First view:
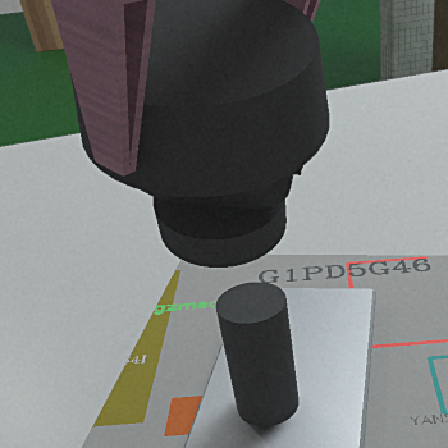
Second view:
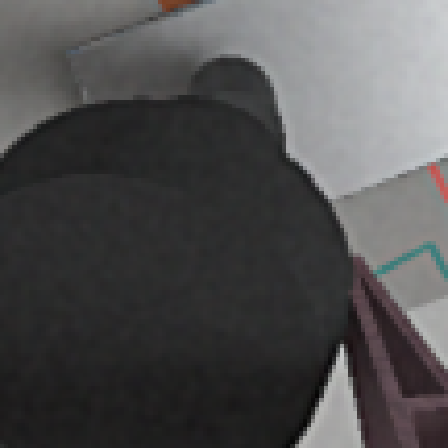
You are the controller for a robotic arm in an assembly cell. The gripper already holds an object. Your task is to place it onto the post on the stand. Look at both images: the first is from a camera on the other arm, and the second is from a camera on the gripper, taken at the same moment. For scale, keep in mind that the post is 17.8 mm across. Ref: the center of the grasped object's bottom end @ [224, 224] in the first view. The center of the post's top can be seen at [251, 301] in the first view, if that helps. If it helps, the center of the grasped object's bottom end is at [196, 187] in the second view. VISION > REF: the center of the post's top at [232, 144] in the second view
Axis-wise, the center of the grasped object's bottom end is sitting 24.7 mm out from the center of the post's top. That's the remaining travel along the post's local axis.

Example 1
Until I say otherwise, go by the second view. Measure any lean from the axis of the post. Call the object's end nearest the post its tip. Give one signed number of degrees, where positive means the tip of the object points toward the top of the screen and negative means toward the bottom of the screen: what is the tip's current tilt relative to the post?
9

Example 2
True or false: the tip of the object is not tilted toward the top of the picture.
False

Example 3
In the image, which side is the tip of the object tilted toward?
Right

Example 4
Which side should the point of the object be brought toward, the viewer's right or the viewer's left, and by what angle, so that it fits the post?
The viewer's left, 9°
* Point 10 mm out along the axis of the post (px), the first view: [245, 268]
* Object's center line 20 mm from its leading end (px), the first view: [212, 147]
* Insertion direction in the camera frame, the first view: [0.04, 0.78, 0.62]
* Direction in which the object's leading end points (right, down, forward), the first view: [-0.03, 0.63, 0.78]
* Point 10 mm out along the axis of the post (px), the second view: [232, 159]
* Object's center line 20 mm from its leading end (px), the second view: [166, 256]
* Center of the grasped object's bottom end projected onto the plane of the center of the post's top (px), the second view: [200, 144]
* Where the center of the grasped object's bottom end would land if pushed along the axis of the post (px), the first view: [240, 313]
